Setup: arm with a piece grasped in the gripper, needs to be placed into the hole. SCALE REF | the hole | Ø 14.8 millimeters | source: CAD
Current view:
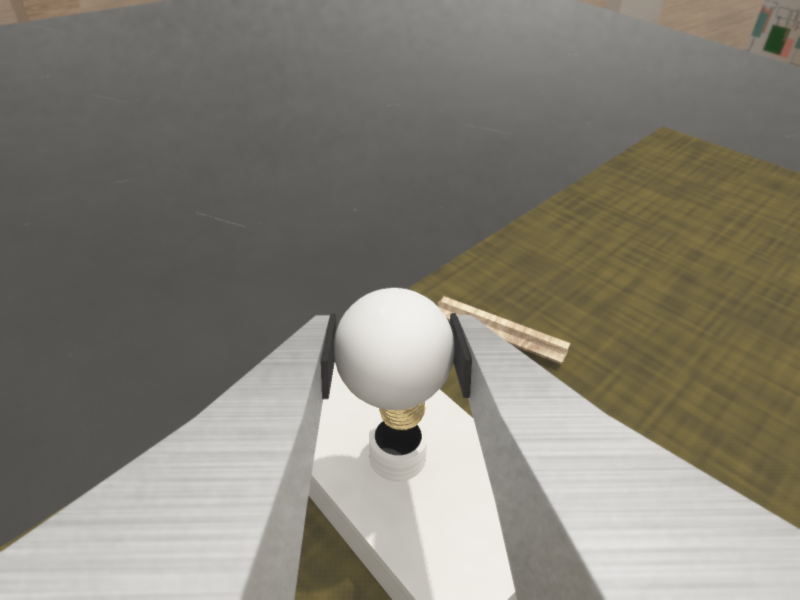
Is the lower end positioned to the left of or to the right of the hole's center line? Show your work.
Lower end at (402, 409), hole at (398, 435)
Gap along the axis ≈ 13.0 mm
Pushed straight in, it lands at (401, 436)
Its miss has a component of 3.2 px to the right
Scale that way ≈ 3.22 px/mm
Offset = 3.2 / 3.22 = 1.0 mm
=> right
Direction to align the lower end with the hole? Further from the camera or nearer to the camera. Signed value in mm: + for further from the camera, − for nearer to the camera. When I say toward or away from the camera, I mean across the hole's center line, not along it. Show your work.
Lower end at (402, 409), hole at (398, 435)
Gap along the axis ≈ 13.0 mm
Pushed straight in, it lands at (401, 436)
Its miss has a component of 0.9 px nearer to the camera
Scale that way ≈ 2.66 px/mm
Offset = 0.9 / 2.66 = 0.3 mm
=> +0.3
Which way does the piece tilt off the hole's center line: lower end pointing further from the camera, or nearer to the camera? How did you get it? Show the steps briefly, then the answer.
Lower end at (402, 409)
30 mm back along its center line: (394, 352)
If it were straight, that would be at (405, 337)
The difference has a component of 14.4 px nearer to the camera
At about 2.73 px/mm, that's 14.4 / 2.73 = 5.3 mm
Its rear end leans asin(5.3 / 30) = 10° that way, so its lower end points further from the camera
=> further
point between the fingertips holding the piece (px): (393, 330)
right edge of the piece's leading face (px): (425, 409)
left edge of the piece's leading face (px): (380, 409)
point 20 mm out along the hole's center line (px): (399, 393)
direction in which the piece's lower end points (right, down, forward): [0.07, 0.64, 0.77]
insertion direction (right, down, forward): [-0.02, 0.76, 0.65]
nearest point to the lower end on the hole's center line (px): (399, 408)
